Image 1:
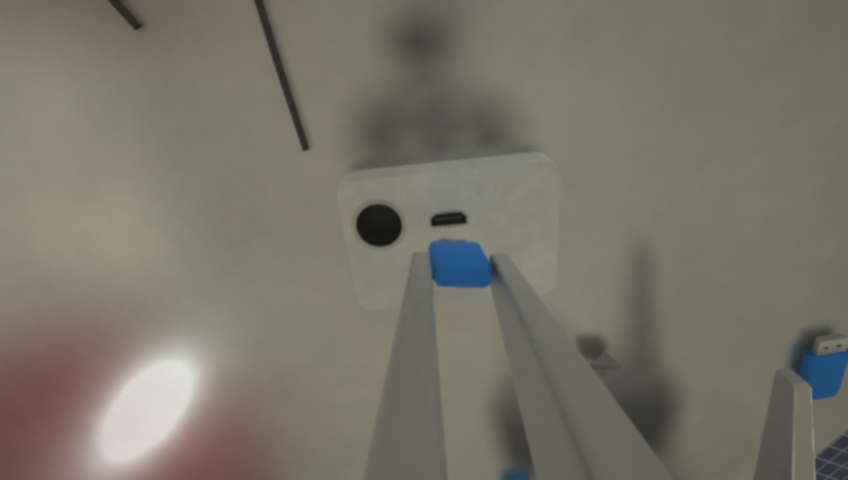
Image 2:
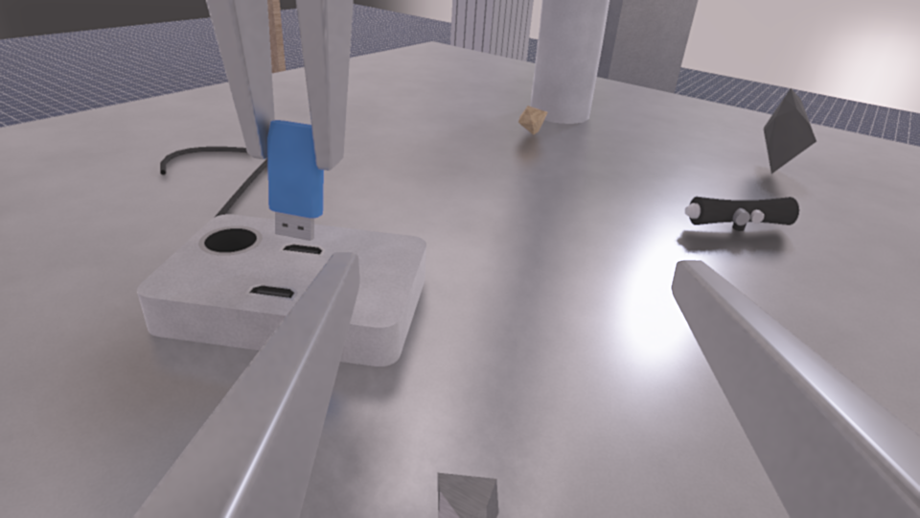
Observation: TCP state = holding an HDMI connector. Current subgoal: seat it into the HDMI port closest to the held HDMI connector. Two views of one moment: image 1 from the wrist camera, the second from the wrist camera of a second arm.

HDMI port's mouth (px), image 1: (448, 219)
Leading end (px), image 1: (452, 244)
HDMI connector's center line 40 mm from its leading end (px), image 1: (463, 277)
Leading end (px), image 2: (295, 235)
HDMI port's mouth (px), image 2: (303, 249)
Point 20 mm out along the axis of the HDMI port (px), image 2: (299, 201)
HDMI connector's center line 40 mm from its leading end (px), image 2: (295, 124)
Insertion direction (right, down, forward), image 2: [-0.06, 0.85, 0.52]
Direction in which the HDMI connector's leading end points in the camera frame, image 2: [-0.10, 0.92, 0.37]
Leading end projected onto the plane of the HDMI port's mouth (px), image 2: (298, 258)
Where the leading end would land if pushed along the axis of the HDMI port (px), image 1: (450, 234)

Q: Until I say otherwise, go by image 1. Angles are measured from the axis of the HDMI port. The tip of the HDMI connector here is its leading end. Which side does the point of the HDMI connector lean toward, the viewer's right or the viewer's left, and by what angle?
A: The viewer's left, 2°

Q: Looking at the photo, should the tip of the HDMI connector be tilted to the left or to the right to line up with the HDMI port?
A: To the right.

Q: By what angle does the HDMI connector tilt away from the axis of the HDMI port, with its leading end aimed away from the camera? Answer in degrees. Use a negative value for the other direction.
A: 10

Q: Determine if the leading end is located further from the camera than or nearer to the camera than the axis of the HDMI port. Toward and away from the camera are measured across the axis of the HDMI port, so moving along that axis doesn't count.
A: Further

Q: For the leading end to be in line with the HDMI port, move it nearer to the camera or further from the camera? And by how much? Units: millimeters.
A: Nearer, 7.0 mm

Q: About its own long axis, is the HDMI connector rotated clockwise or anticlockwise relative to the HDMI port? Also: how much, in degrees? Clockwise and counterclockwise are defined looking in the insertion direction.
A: Clockwise, 7 deg

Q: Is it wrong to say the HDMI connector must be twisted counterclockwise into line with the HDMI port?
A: No

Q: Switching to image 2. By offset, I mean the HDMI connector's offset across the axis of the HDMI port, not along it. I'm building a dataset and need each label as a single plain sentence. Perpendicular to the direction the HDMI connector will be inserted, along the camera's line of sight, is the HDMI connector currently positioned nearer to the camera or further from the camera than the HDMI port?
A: It is positioned nearer to the camera.

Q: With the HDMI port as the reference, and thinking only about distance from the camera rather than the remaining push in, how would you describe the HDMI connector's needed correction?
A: Further from the camera
